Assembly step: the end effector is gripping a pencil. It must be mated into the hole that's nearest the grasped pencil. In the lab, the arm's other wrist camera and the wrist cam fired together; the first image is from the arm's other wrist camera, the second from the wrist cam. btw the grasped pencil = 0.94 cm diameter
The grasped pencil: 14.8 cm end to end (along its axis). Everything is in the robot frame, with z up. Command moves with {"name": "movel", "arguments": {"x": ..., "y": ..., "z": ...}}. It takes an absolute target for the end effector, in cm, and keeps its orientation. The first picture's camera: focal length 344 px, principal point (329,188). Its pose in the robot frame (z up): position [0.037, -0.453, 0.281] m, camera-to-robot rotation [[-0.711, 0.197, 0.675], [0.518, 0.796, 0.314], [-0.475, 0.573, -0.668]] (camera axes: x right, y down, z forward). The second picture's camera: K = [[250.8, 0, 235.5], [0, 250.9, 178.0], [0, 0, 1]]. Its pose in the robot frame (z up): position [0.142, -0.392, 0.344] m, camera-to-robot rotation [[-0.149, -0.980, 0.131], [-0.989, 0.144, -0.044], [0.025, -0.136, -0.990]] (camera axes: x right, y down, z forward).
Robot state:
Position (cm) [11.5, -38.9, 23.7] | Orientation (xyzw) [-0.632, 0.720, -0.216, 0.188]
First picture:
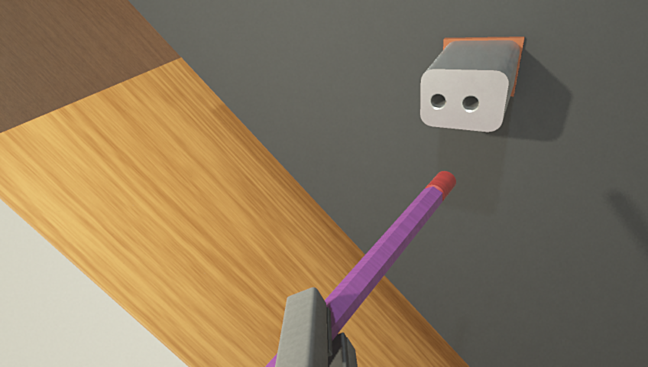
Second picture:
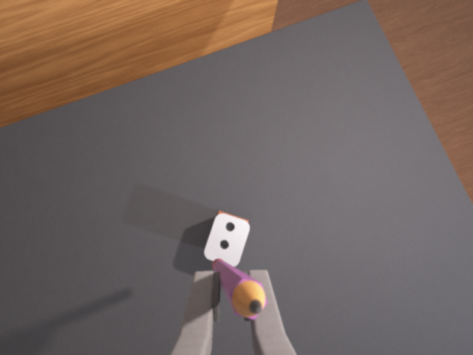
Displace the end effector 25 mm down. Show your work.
Now at [11.5, -38.9, 23.7]
Move by [0.0, 0.0, -2.5]
x: 11.5 + 0.0 = 11.5
y: -38.9 + 0.0 = -38.9
z: 23.7 - 2.5 = 21.2
Final answer: {"name": "movel", "arguments": {"x": 11.5, "y": -38.9, "z": 21.2}}
